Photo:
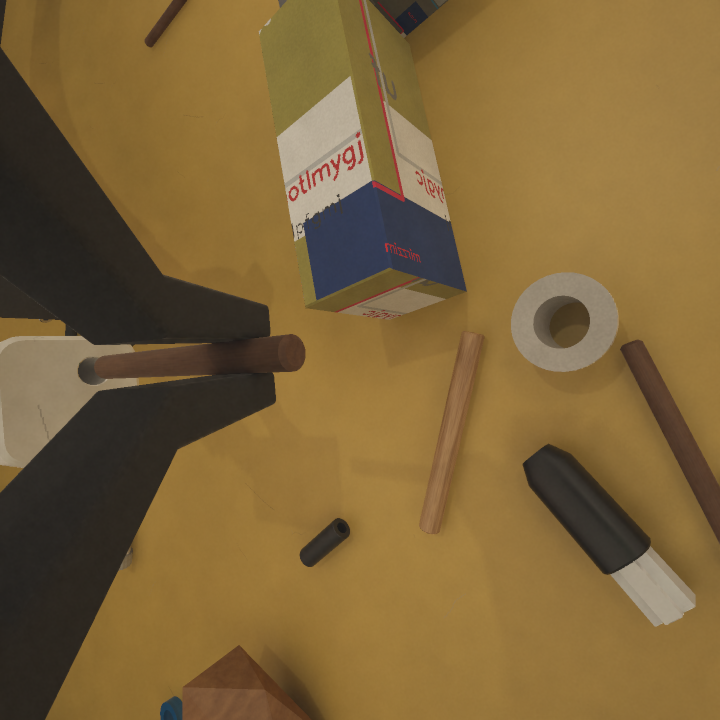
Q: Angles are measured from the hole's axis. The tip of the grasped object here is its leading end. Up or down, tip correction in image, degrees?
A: Down 3.7°
